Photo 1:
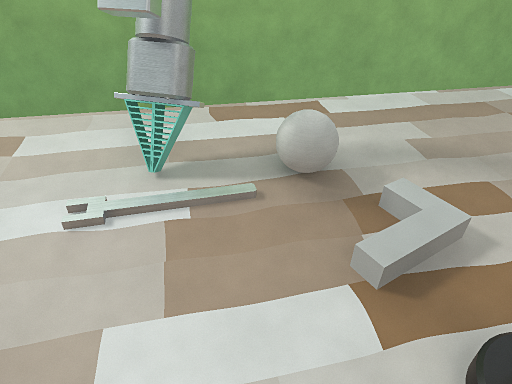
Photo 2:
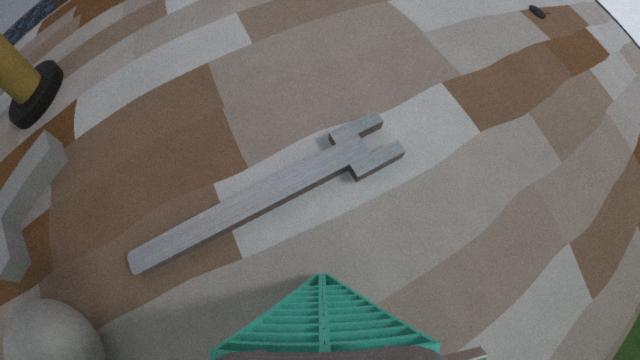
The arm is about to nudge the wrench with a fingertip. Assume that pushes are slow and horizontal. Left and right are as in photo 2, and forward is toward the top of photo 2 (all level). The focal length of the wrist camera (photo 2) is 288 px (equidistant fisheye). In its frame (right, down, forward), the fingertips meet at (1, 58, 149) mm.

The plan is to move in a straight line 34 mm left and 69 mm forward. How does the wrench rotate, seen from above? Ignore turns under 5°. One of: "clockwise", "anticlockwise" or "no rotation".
anticlockwise

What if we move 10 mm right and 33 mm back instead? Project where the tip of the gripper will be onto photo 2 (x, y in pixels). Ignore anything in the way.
(340, 345)

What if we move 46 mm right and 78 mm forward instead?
(394, 156)

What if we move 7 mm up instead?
(322, 287)
